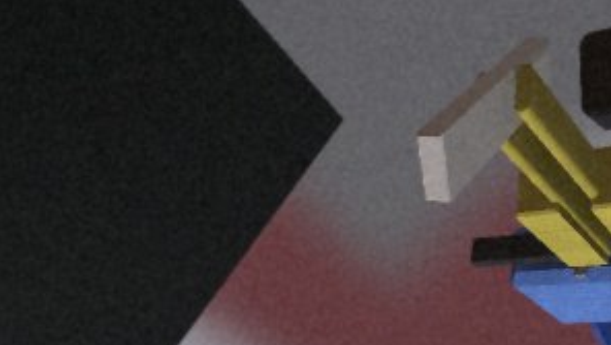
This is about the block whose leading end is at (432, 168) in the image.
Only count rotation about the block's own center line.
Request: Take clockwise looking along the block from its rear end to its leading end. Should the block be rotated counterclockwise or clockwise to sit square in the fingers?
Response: clockwise
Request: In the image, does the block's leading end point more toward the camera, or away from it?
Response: toward
